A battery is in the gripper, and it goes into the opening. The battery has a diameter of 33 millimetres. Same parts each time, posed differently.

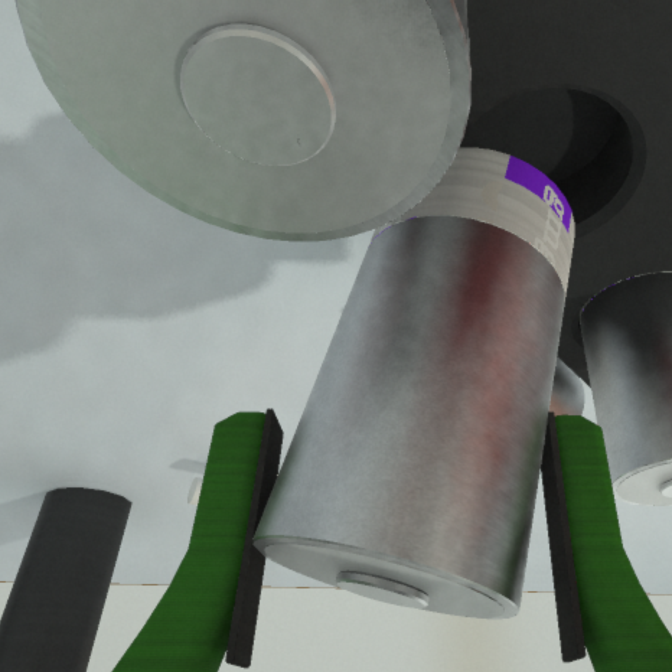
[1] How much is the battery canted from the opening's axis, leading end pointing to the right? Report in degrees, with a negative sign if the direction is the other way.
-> 14
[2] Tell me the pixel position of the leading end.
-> [479, 226]
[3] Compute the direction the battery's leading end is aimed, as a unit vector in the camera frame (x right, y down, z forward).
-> [0.22, -0.84, 0.50]

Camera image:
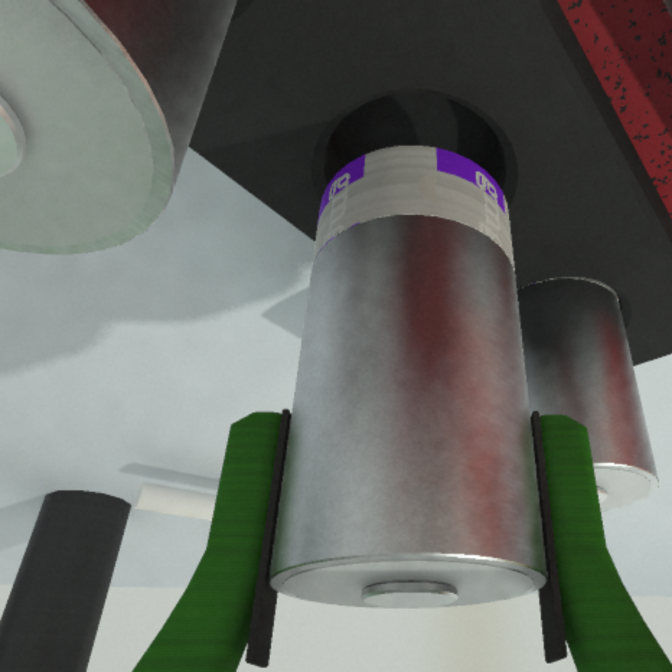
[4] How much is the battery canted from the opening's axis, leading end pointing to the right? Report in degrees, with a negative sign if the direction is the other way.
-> 0
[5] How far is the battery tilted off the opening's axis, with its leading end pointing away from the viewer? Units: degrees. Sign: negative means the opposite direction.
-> 0
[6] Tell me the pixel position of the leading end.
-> [415, 223]
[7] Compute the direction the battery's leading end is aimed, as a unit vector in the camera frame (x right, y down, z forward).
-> [-0.02, -0.85, 0.52]

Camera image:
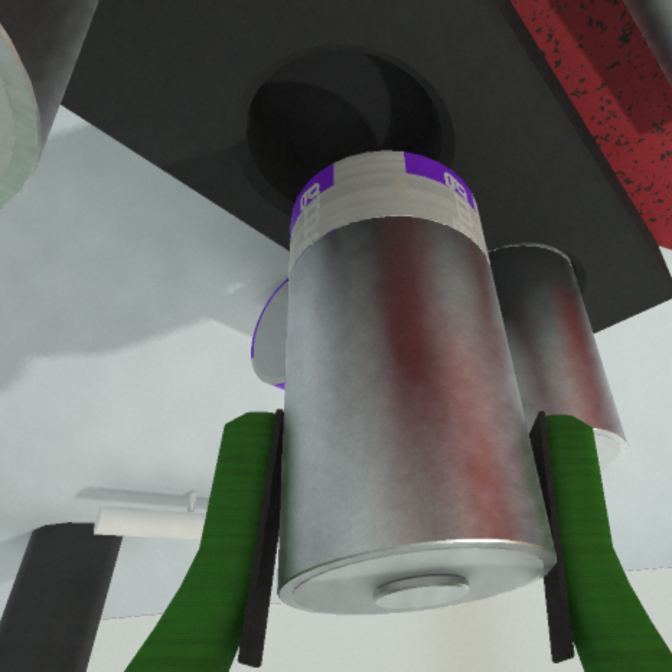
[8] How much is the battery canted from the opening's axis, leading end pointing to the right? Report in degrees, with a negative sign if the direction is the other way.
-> 0
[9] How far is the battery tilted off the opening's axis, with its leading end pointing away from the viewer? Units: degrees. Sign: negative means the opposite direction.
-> 2
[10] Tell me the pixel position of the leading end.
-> [386, 229]
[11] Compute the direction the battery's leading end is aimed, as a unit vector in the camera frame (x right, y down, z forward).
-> [-0.12, -0.83, 0.55]

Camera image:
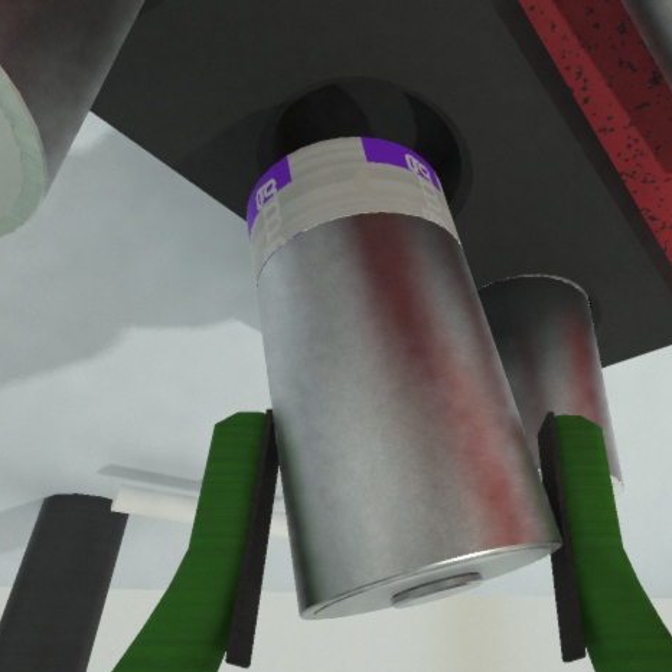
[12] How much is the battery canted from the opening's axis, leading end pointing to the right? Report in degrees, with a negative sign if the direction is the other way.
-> -14
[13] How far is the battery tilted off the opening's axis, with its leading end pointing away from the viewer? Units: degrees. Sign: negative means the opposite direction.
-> -2
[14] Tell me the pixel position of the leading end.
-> [348, 215]
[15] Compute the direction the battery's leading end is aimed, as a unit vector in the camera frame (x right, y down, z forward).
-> [-0.25, -0.86, 0.44]

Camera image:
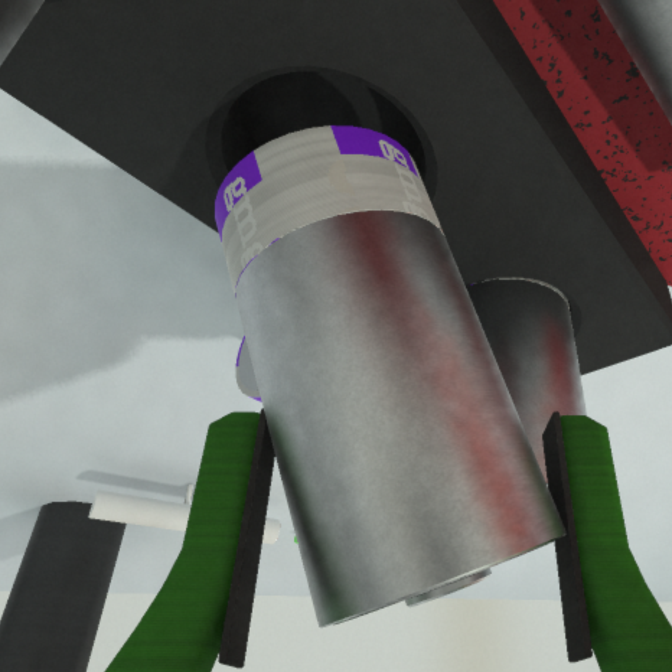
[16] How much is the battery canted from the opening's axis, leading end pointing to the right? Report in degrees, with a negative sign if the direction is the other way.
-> -21
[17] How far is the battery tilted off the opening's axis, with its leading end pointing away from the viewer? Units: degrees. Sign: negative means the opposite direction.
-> -6
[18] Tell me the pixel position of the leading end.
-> [321, 203]
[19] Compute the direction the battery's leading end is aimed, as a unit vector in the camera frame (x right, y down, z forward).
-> [-0.33, -0.89, 0.32]

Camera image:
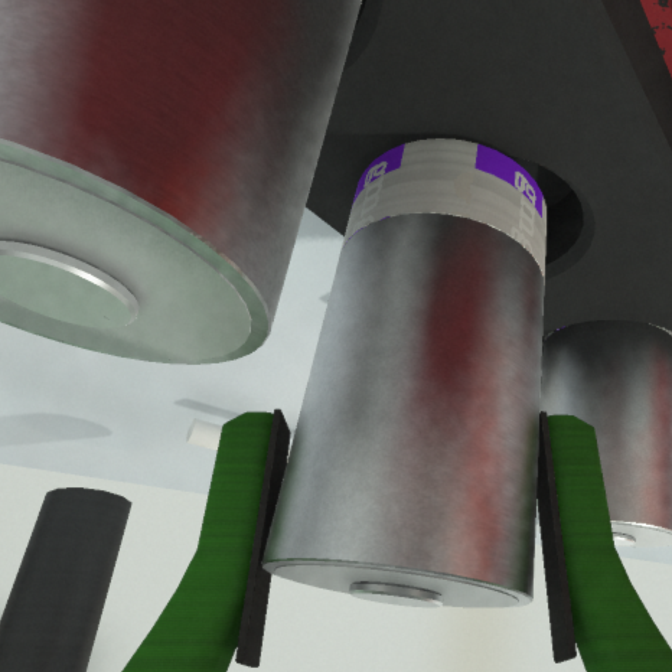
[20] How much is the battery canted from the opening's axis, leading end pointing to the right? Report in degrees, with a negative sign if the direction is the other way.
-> 0
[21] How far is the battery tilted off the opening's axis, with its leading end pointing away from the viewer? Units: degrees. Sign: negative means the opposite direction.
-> 4
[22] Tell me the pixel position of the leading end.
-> [450, 215]
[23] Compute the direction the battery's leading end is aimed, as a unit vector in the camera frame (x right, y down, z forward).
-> [0.11, -0.87, 0.47]
